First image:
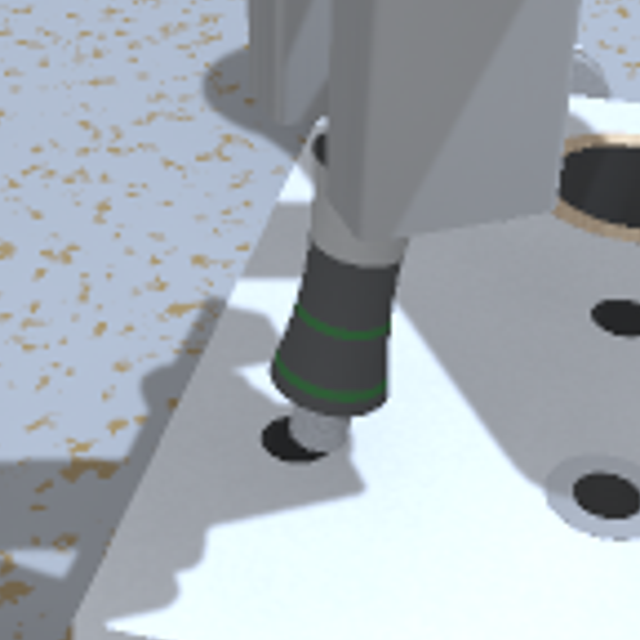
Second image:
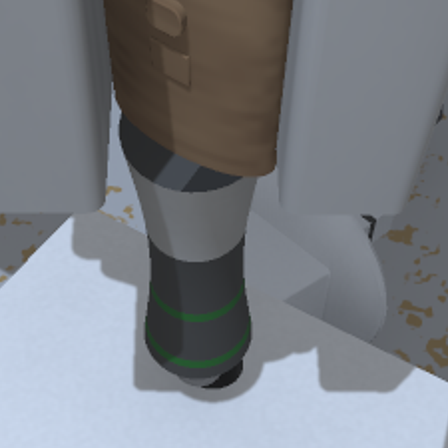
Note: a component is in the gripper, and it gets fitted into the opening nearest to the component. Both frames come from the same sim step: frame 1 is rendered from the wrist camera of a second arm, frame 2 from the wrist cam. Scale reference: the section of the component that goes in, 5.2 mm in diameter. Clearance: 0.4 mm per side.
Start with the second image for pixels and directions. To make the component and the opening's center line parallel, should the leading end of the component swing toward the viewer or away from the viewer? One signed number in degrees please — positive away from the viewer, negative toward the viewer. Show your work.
If it were straight, the component would be seen about 43° from end-on
It's seen about 34° from end-on
Its upper end leans 43 - 34 = 9° toward the viewer, so its leading end points away from the viewer
Answer: -9
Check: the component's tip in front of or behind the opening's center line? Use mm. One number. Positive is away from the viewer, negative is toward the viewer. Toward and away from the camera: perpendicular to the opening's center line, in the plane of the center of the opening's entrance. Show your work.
The second image: leading end at [198, 365], opening at [212, 364]
The first image: leading end at [318, 434], opening at [297, 439]
Let g be the gap along the axis, d the offset away from the second image's camera, and s the offset to the right in the second image
s ≈ -1.5 mm
In the second image it looks -0.1 mm out along the axis: 0.68 g + 0.73 d + 0.01 s = -0.1
In the first image it looks 0.5 mm out along the axis: 0.79 g - 0.2 d + 0.58 s = 0.5
Solving: g = 1.4 mm, d = -1.4 mm
Answer: -1.4
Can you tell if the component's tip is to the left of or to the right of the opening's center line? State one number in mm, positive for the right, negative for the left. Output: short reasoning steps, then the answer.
Leading end at [198, 365], opening at [212, 364]
Gap along the axis ≈ 1.4 mm
Pushed straight in, it lands at [198, 374]
Its miss has a component of 13.9 px to the left
Scale that way ≈ 9.38 px/mm
Offset = 13.9 / 9.38 = 1.5 mm
Answer: -1.5
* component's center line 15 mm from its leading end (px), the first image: [348, 286]
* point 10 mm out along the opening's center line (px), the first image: [299, 343]
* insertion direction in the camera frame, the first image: [0.00, 0.93, 0.36]
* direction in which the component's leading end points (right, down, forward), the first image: [-0.15, 0.93, 0.32]
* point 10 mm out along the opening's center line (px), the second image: [215, 286]
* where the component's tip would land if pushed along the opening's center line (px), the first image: [317, 446]
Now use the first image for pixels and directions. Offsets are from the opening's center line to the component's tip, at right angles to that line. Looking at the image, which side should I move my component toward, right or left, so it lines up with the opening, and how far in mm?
Left, 1.8 mm
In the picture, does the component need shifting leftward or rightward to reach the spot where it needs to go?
It needs shifting leftward.
